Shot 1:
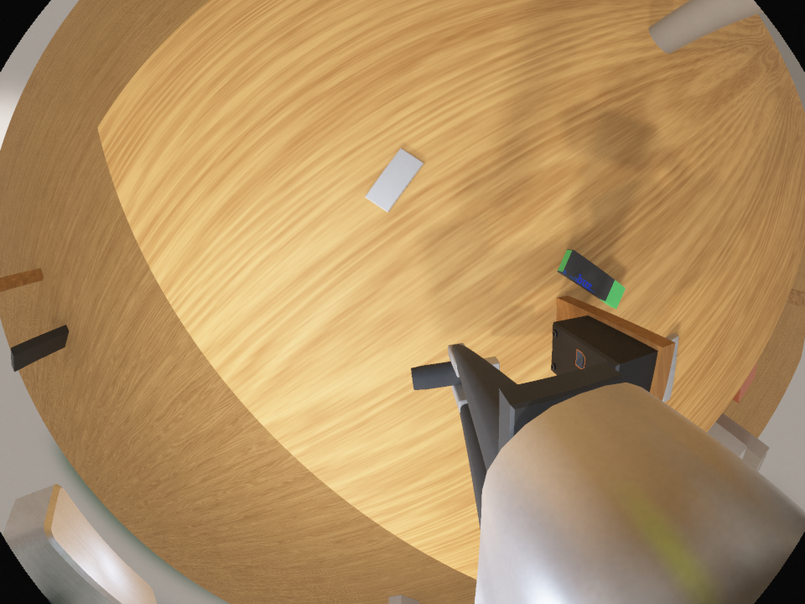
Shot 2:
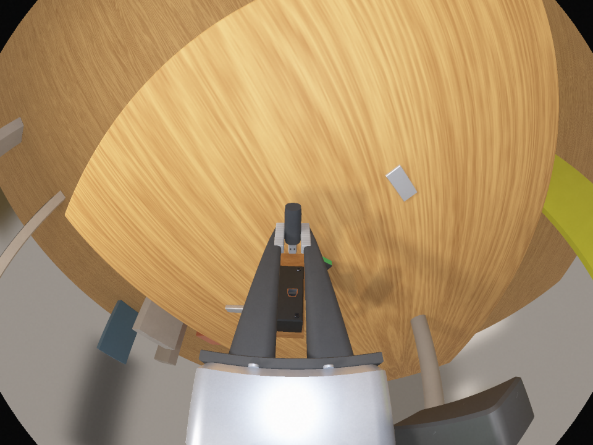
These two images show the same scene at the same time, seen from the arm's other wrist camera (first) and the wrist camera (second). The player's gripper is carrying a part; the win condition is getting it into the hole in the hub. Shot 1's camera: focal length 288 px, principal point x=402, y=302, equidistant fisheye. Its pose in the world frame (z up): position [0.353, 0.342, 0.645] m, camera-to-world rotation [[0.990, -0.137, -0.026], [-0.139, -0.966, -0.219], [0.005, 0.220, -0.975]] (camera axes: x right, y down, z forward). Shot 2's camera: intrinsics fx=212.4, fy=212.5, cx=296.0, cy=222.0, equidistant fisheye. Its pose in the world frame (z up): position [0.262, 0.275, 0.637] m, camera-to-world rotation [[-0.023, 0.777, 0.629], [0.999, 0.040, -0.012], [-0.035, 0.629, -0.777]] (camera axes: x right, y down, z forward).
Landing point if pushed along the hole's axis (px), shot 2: x=292, y=279
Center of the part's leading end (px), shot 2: x=292, y=250
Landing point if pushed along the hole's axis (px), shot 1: x=566, y=351
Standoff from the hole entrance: 42.4 mm
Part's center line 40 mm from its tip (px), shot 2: x=293, y=213
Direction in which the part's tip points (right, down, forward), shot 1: [0.99, -0.14, -0.03]
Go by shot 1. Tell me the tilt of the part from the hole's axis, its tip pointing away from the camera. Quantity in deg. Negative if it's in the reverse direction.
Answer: 0
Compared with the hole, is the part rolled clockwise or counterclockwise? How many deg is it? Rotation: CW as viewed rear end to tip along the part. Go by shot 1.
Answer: Hard to tell from this view: probably between 17 degrees clockwise and 14 degrees counterclockwise. I'd look again from closer, or from another side.
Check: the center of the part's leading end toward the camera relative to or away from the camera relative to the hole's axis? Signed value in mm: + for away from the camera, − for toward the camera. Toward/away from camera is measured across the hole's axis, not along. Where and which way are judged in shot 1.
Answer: 14.1
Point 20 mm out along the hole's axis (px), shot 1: x=548, y=368
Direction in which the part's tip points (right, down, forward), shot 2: [-0.02, 0.78, 0.63]
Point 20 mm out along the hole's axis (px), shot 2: x=292, y=280
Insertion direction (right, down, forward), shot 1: [0.99, -0.14, -0.03]
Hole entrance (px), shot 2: x=292, y=292
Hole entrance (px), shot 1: x=580, y=360
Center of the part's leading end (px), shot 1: x=497, y=365
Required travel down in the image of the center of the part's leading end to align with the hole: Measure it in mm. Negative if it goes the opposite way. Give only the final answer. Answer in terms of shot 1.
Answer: 6.6
